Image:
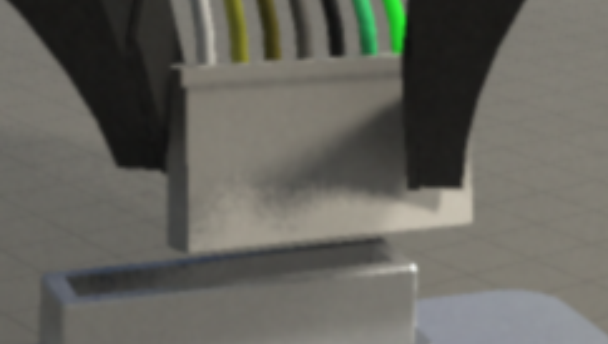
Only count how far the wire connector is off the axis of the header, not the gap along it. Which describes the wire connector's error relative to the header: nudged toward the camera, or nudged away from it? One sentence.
It's nudged away from the camera.

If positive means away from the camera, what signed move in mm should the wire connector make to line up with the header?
-8.5 mm

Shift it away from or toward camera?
Toward

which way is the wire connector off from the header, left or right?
right

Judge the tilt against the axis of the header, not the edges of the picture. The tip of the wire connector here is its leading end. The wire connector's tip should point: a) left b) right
a

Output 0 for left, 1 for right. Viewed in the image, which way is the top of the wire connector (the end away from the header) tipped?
0

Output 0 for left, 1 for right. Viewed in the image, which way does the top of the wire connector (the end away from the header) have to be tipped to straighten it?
1

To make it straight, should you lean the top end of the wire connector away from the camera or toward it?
toward

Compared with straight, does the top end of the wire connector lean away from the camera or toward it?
away

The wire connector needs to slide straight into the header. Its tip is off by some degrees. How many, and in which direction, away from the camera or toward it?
9 degrees, toward the camera.
